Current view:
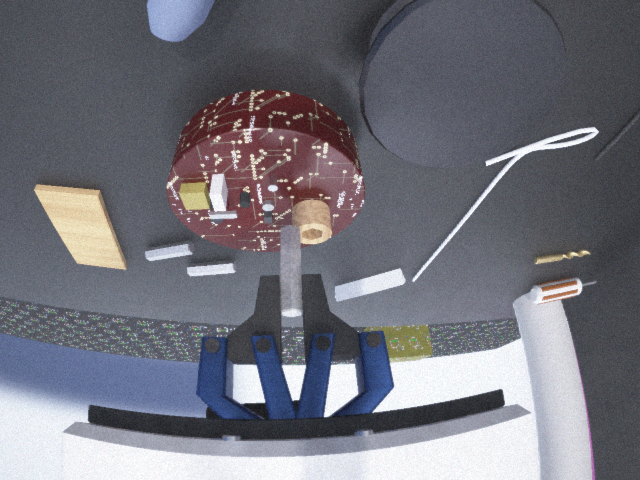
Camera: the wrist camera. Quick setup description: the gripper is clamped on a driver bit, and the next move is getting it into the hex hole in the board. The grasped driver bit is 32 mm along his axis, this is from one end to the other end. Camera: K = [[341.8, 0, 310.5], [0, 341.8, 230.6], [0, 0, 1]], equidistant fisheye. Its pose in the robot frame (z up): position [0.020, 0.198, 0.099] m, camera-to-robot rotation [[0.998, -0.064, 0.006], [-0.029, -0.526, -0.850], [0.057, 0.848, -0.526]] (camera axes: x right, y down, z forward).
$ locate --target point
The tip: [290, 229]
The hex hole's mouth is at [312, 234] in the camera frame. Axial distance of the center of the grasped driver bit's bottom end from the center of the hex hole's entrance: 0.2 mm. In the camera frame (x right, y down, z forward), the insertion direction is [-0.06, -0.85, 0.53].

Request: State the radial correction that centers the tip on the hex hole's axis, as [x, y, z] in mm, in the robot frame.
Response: [7.9, -4.5, 0.0]
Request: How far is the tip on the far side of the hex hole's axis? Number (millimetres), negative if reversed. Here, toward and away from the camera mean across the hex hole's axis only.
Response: -4.3
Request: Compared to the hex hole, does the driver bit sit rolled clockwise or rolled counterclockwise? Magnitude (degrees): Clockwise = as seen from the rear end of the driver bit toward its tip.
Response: 0 degrees
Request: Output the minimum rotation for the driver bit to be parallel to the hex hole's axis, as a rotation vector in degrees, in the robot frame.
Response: [0, 1, 0]
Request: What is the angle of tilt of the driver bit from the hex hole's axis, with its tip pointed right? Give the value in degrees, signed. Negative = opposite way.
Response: 1
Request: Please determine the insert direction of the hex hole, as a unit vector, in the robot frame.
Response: [0.00, 0.00, -1.00]
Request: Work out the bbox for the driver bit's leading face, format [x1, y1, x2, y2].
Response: [282, 224, 298, 234]
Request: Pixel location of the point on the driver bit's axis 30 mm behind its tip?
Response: [291, 308]
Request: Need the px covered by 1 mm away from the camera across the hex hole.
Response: 1.4
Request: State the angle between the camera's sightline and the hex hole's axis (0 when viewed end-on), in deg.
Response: 59 degrees
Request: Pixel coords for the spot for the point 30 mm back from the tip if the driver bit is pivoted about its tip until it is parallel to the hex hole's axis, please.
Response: [293, 308]
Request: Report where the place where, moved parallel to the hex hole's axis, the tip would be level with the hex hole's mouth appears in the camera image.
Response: [290, 229]
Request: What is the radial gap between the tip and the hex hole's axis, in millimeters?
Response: 9.1 mm
